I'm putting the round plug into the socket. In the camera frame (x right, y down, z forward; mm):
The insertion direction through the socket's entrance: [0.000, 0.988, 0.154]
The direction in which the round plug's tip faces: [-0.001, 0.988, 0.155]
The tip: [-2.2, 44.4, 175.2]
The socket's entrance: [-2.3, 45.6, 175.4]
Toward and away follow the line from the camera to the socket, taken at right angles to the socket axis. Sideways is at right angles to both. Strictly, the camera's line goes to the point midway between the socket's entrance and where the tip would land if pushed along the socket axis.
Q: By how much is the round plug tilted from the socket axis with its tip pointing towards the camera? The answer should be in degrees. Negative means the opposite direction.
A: 0
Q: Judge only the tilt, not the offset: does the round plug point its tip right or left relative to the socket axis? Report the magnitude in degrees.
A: 0 degrees
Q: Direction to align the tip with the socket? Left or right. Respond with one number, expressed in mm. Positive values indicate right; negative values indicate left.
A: -0.1
